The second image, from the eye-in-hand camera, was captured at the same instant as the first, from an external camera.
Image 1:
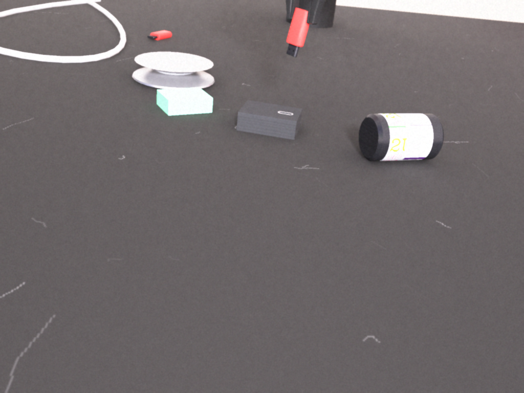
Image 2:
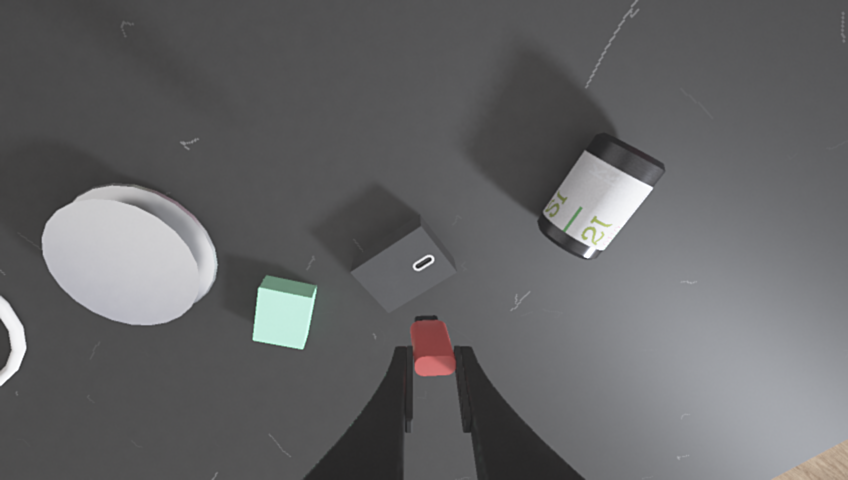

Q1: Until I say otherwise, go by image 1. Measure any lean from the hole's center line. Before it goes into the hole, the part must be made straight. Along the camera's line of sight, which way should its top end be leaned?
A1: Toward the camera
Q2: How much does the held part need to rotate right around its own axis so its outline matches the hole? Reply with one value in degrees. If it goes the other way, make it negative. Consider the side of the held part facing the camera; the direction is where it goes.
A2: +35
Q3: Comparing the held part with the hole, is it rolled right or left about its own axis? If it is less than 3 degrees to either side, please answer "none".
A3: Left
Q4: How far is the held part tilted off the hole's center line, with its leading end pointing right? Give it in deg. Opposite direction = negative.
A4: -9
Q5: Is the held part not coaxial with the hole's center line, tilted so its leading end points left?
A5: Yes
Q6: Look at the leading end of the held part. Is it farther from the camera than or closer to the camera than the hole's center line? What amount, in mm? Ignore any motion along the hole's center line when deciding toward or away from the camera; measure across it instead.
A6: Farther, 0.5 mm
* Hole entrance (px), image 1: (285,113)
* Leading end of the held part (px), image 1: (291,55)
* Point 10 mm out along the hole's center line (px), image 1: (287,98)
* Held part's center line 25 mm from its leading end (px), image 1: (302,15)
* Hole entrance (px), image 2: (423,262)
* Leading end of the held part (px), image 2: (426,318)
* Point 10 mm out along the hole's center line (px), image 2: (424,275)
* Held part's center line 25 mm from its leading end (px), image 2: (434,359)
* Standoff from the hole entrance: 37.7 mm
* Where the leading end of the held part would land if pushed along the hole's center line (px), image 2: (421,263)
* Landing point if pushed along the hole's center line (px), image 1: (284,112)
